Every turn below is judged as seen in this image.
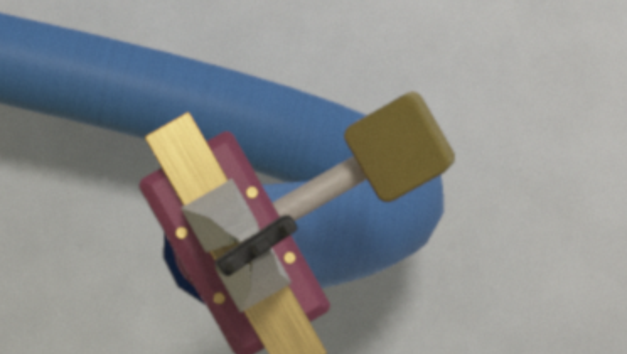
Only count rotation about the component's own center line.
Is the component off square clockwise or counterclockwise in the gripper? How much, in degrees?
4 degrees counterclockwise
